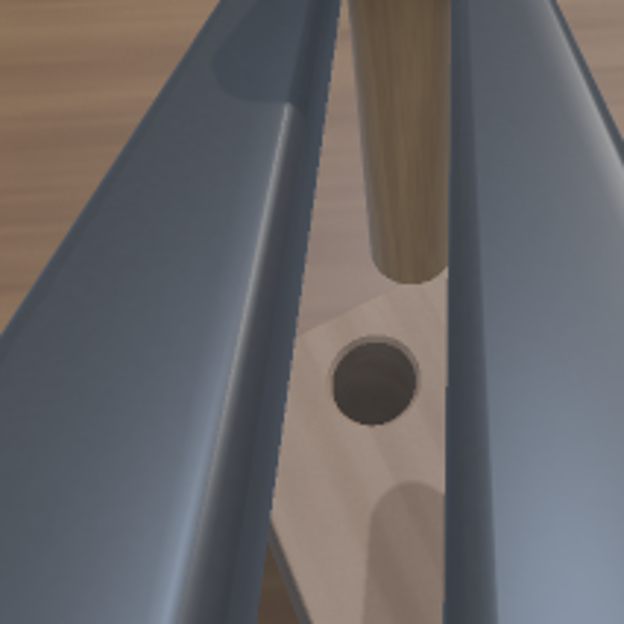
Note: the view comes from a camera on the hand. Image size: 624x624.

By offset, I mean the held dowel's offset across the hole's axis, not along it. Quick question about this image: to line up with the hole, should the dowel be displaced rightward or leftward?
It should be displaced leftward.
